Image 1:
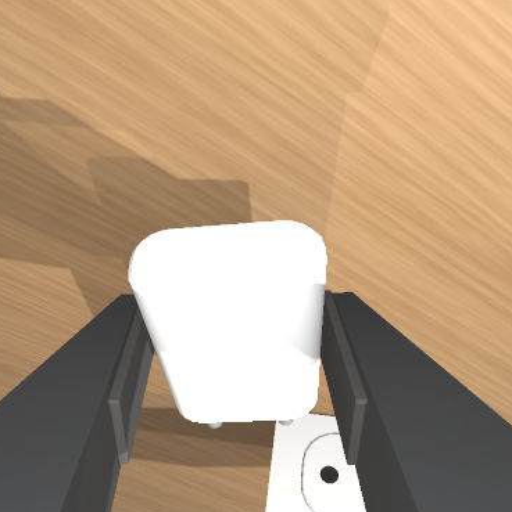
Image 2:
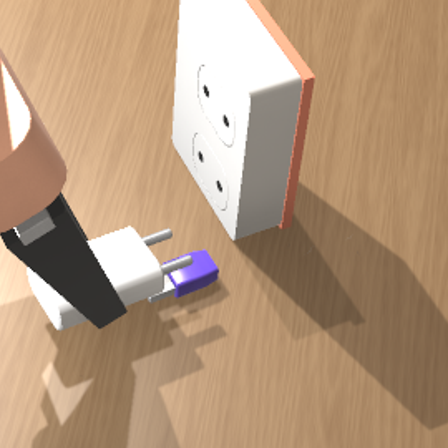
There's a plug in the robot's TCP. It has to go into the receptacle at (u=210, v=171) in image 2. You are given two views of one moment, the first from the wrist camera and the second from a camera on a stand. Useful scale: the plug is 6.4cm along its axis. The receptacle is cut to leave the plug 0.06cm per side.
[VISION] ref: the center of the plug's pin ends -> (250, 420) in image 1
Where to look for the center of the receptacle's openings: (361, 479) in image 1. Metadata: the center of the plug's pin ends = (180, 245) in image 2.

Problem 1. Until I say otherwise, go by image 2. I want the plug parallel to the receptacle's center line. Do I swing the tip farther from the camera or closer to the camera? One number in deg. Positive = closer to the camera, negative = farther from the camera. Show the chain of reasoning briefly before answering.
If it were straight, the plug would be seen about 73° from end-on
It's seen about 71° from end-on
Its rear end leans 73 - 71 = 2° closer to the camera, so its tip points farther from the camera
Answer: 2

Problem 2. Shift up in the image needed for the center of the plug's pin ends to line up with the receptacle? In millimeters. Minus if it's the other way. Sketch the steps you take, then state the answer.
Tip at (180, 245), receptacle at (210, 171)
Gap along the axis ≈ 29.9 mm
Pushed straight in, it lands at (243, 224)
Its miss has a component of 60.9 px down in the image
Scale that way ≈ 2.27 px/mm
Offset = 60.9 / 2.27 = 26.8 mm
Answer: 26.8

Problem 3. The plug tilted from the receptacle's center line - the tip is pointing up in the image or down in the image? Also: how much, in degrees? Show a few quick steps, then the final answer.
Tip at (180, 245)
50 mm back along its center line: (74, 285)
If it were straight, that would be at (72, 282)
The difference has a component of 3.2 px down in the image
At about 2.41 px/mm, that's 3.2 / 2.41 = 1.3 mm
Its rear end leans asin(1.3 / 50) = 1° that way, so its tip points up in the image
Answer: 1° up

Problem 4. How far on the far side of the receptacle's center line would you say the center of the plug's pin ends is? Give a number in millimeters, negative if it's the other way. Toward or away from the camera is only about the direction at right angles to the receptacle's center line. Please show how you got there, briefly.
Image 2: tip at (180, 245), receptacle at (210, 171)
Image 1: tip at (250, 420), receptacle at (361, 479)
Let g be the gap along the axis, d the offset away from image 2's camera, and s the offset downward in image 2
s ≈ 26.8 mm
In image 2 it looks 21.6 mm out along the axis: 0.94 g + 0.33 d - 0.01 s = 21.6
In image 1 it looks 1.7 mm out along the axis: 0.38 g + 0.88 d + 0.28 s = 1.7
Solving: g = 30.1 mm, d = -19.6 mm
Answer: -19.6

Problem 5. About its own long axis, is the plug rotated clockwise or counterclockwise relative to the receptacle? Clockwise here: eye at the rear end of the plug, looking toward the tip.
counterclockwise

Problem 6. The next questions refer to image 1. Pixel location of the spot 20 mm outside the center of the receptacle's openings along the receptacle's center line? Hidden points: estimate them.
(371, 452)

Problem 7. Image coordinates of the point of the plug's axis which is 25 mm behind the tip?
(242, 372)

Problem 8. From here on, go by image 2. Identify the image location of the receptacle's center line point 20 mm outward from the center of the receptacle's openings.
(169, 184)

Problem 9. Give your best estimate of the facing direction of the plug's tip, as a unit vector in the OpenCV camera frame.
[0.89, -0.31, 0.33]

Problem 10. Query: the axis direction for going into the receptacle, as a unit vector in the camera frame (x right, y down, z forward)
[0.91, -0.29, 0.30]

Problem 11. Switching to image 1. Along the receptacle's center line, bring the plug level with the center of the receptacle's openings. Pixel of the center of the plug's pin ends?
(252, 463)
